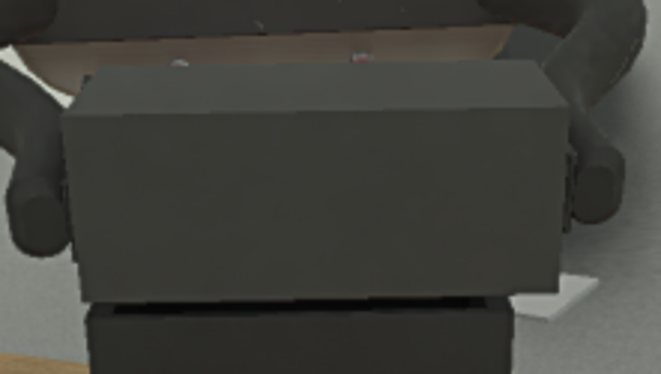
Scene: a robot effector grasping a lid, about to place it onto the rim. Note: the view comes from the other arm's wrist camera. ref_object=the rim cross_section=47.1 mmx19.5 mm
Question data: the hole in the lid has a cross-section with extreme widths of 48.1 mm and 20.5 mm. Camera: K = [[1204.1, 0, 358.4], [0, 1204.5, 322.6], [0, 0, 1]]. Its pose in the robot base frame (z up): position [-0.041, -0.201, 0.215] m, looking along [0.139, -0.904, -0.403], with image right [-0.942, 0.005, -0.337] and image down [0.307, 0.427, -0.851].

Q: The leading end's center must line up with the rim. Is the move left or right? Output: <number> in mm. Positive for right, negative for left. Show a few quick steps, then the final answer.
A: Leading end at [321, 261], rim at [301, 282]
Gap along the axis ≈ 2.6 mm
Pushed straight on, it lands at [321, 282]
Its miss has a component of 20.0 px right
Scale that way ≈ 8.56 px/mm
Offset = 20.0 / 8.56 = 2.3 mm
Answer: -2.3
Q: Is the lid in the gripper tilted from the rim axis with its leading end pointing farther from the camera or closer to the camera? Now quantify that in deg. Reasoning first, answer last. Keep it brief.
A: If it were straight, the lid would be seen about 70° from end-on
It's seen about 69° from end-on
Its back end leans 70 - 69 = 1° closer to the camera, so its leading end points farther from the camera
Answer: Farther, 1°
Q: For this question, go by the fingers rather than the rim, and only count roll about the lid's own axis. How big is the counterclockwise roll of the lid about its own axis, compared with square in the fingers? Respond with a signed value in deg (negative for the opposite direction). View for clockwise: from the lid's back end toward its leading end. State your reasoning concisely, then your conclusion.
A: Across its leading end, its midline runs from [100, 265] to [540, 257]
Square in the fingers, that would run from [97, 274] to [536, 249]
So it's rolled about 6° clockwise
Answer: -6
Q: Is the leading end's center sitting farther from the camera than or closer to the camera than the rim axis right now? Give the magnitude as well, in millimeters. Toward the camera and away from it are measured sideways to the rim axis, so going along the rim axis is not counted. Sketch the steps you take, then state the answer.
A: Leading end at [321, 261], rim at [301, 282]
Gap along the axis ≈ 2.6 mm
Pushed straight on, it lands at [321, 282]
Its miss has a component of 0.4 px farther from the camera
Scale that way ≈ 3.13 px/mm
Offset = 0.4 / 3.13 = 0.1 mm
Answer: Farther, 0.1 mm
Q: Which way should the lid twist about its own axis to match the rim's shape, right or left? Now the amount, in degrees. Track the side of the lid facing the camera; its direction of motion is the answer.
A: 0°
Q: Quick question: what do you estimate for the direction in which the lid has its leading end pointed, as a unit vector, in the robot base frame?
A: [0.33, 0.03, -0.95]
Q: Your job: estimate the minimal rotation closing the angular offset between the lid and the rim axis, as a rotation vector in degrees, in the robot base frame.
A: [0, 0, 0]
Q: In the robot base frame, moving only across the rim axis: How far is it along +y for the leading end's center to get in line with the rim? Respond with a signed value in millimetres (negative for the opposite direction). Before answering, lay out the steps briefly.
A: Move right ≈ -2.3 mm, along [-0.94, -0.04, -0.33]
Move farther from the camera ≈ -0.1 mm, along [0.05, -1.00, -0.02]
y: -2.3 × -0.04 + -0.1 × -1.0 = 0.2 mm
Answer: +0.2
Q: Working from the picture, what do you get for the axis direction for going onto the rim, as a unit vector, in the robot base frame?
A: [0.33, 0.03, -0.94]
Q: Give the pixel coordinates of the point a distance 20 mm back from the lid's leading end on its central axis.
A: [317, 90]
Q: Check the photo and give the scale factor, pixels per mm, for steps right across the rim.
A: 8.6
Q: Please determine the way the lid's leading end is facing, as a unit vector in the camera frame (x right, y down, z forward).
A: [0.01, 0.92, 0.40]
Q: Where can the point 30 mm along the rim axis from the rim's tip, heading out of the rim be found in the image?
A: [294, 21]
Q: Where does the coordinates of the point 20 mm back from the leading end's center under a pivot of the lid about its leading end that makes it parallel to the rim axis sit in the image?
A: [318, 90]
